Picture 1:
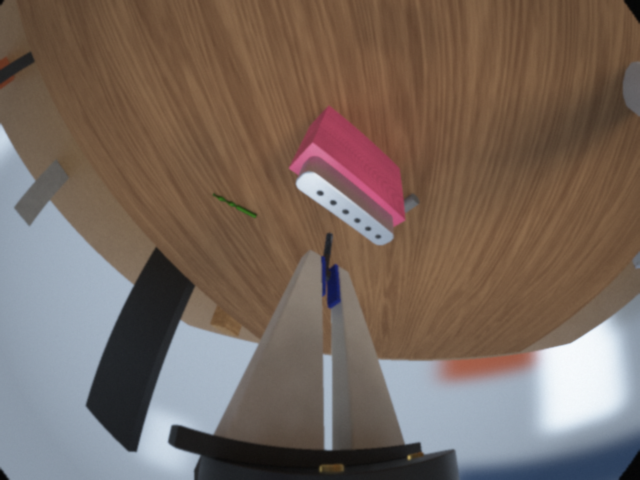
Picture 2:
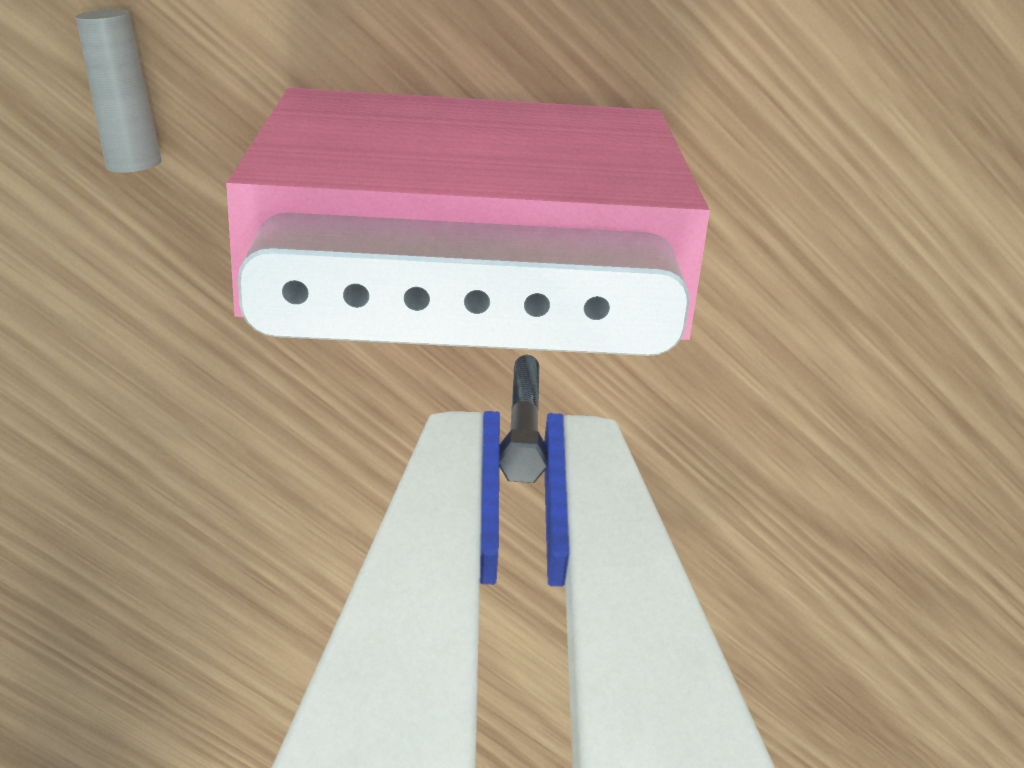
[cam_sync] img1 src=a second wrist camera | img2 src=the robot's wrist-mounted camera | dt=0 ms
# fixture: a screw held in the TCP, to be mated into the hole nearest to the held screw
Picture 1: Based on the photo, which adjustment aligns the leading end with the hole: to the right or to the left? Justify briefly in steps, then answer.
Leading end at (329, 234), hole at (333, 202)
Gap along the axis ≈ 24.2 mm
Pushed straight in, it lands at (335, 205)
Its miss has a component of 2.7 px to the right
Scale that way ≈ 1.6 px/mm
Offset = 2.7 / 1.6 = 1.7 mm
So: Left
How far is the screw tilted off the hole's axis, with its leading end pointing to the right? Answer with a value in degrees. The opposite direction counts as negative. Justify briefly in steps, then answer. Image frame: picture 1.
Leading end at (329, 234)
10 mm back along its center line: (327, 249)
If it were straight, that would be at (326, 248)
The difference has a component of 0.8 px to the right
At about 1.87 px/mm, that's 0.8 / 1.87 = 0.4 mm
Its tail end leans asin(0.4 / 10) = 2° that way, so its leading end points to the left
So: -2
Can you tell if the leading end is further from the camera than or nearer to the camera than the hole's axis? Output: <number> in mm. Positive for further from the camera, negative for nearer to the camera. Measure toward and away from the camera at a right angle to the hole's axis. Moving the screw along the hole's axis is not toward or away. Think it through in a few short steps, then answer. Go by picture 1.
Picture 1: leading end at (329, 234), hole at (333, 202)
Picture 2: leading end at (526, 365), hole at (537, 305)
Let g be the gap along the axis, d the offset away from picture 1's camera, and s the offset to the right in picture 1
s ≈ 1.7 mm
In picture 1 it looks 17.9 mm out along the axis: 0.68 g + 0.73 d - 0.01 s = 17.9
In picture 2 it looks 9.2 mm out along the axis: 0.42 g - 0.83 d + 0.37 s = 9.2
Solving: g = 24.3 mm, d = 1.9 mm
So: 1.9
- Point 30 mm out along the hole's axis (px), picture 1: (325, 239)
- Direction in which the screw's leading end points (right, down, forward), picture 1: [0.15, -0.78, 0.61]
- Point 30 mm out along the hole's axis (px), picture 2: (543, 388)
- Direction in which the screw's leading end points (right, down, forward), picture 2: [0.03, -0.49, 0.87]
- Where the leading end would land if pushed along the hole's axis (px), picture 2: (523, 300)
